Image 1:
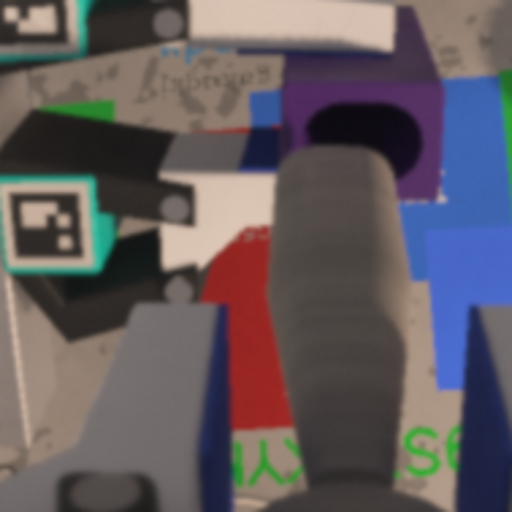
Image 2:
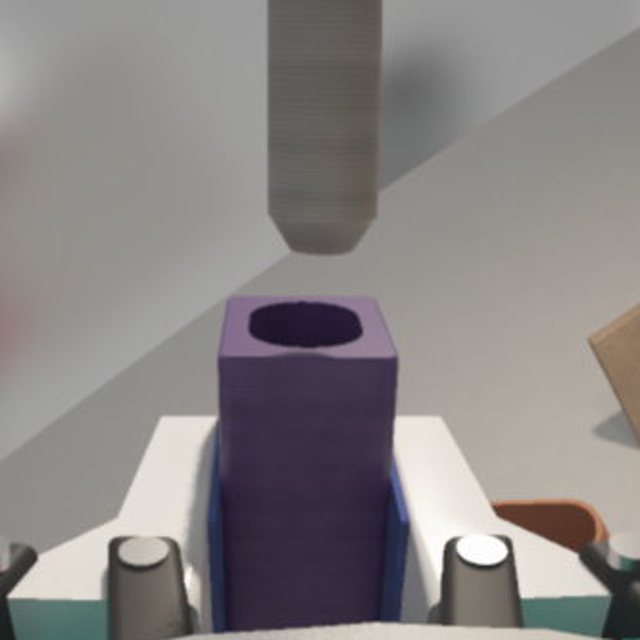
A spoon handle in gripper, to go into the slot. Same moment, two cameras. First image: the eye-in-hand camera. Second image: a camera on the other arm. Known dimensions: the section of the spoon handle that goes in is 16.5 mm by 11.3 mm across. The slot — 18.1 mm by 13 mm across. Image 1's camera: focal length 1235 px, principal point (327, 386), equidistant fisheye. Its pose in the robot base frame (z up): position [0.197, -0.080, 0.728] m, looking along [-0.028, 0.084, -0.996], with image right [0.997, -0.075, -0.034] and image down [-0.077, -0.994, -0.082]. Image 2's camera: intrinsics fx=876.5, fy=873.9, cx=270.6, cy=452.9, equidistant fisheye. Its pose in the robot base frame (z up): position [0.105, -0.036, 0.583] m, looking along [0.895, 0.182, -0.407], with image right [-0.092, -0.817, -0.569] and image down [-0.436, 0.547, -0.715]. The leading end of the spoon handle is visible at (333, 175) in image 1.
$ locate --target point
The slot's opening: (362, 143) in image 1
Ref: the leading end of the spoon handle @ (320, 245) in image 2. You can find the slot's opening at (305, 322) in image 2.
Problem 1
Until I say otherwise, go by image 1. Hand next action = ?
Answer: Shift the spoon handle 4.5 mm right and 0.9 mm closer to the camera. Then guide it straight in.
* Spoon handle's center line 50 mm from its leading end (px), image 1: (342, 342)
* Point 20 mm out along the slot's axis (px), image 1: (368, 191)
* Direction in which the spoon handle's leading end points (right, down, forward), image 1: [-0.01, -0.50, 0.87]
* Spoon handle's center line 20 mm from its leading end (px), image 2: (323, 57)
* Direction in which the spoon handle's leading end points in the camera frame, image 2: [0.00, 0.90, 0.44]
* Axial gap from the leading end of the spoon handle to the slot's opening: 10.1 mm
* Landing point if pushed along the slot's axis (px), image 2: (319, 334)
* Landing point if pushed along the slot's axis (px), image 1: (332, 151)
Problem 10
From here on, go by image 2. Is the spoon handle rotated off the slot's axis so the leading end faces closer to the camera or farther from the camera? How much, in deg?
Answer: 0 degrees
